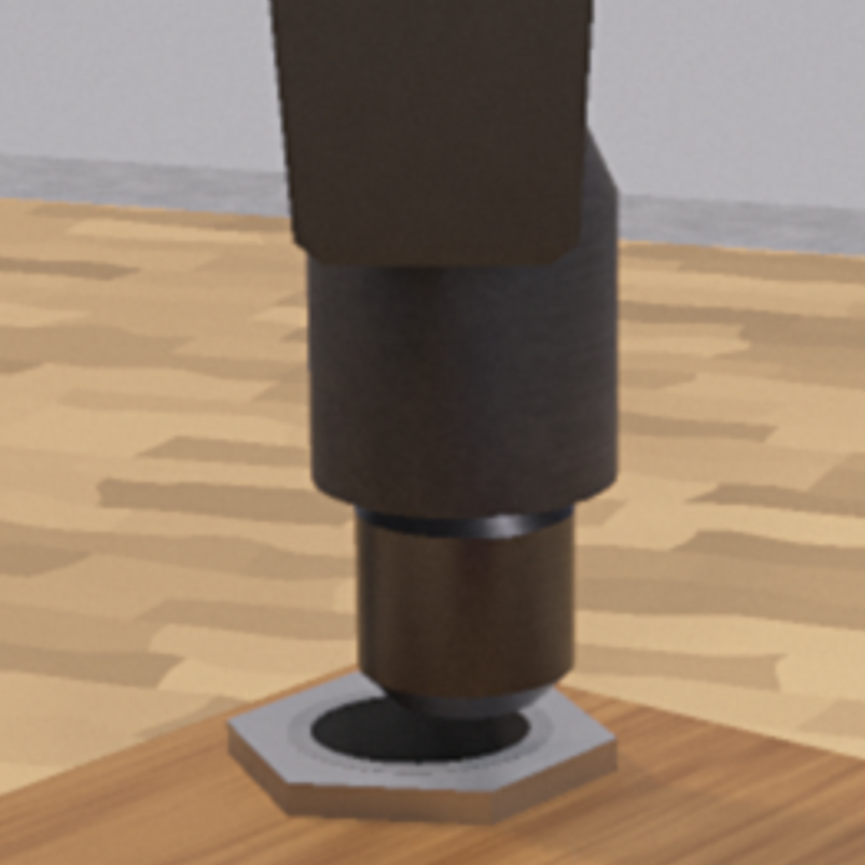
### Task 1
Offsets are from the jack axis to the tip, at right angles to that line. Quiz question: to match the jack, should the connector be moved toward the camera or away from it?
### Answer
Away from it
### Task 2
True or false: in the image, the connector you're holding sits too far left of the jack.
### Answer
False
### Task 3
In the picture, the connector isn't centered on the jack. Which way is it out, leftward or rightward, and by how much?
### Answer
Rightward, 2.9 mm
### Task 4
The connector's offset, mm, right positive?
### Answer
2.9 mm
